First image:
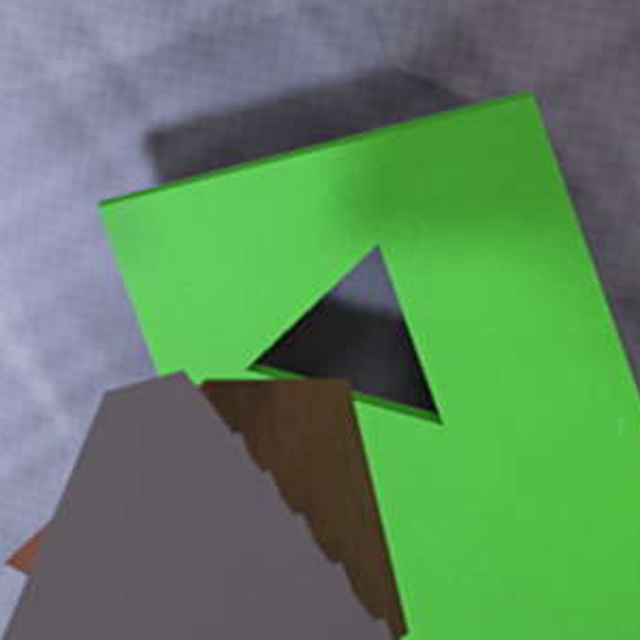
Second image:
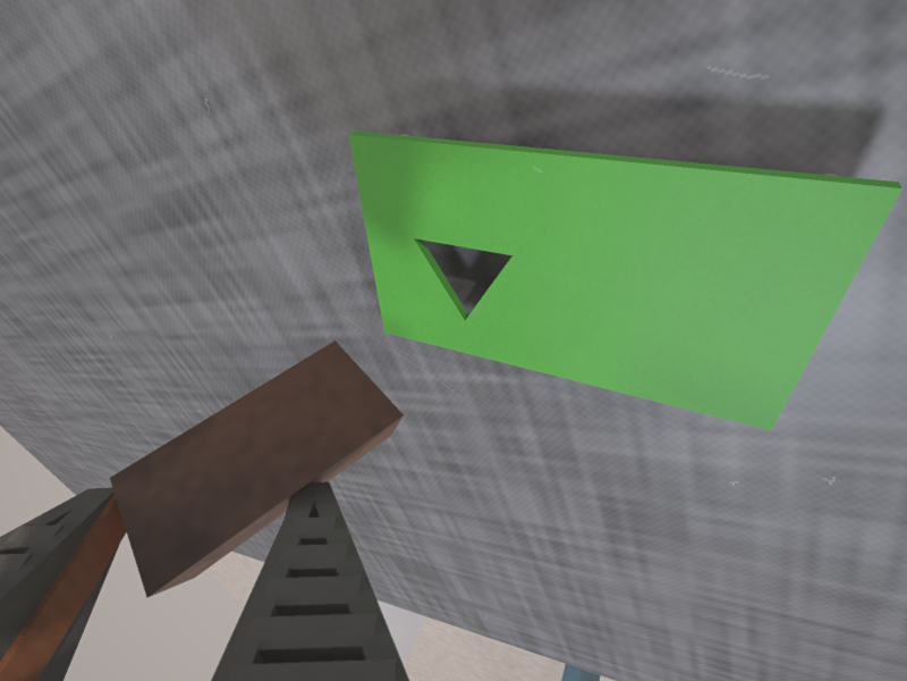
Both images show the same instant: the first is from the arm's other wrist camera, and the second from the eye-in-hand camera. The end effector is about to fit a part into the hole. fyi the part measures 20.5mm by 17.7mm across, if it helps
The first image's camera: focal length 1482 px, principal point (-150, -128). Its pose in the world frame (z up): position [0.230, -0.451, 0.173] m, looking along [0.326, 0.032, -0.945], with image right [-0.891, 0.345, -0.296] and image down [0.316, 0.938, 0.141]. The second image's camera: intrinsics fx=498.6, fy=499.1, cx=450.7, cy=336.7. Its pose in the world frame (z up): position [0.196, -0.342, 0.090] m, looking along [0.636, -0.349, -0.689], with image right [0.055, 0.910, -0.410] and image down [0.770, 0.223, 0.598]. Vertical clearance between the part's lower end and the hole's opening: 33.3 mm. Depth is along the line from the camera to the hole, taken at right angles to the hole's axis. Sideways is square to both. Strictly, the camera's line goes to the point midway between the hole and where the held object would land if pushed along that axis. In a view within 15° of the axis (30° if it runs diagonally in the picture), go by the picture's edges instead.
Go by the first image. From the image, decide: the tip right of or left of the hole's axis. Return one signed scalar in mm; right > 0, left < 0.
-4.4

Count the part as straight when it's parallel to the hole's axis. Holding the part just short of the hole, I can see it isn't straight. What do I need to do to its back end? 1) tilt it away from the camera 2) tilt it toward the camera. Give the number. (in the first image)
1

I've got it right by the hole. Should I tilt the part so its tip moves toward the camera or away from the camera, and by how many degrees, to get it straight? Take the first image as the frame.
Tip toward the camera, 25°

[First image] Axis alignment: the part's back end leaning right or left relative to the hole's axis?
Left

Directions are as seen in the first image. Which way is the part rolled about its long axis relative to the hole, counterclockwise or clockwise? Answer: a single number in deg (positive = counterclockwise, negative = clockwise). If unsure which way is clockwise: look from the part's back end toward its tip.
-1
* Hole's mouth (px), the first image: (354, 346)
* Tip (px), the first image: (311, 509)
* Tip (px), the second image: (375, 397)
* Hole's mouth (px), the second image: (462, 273)
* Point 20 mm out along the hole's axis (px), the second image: (417, 331)
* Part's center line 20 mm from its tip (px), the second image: (264, 472)
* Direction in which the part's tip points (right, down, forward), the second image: [0.78, -0.52, 0.36]
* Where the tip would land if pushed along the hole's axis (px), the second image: (457, 289)
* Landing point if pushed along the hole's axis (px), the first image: (312, 343)
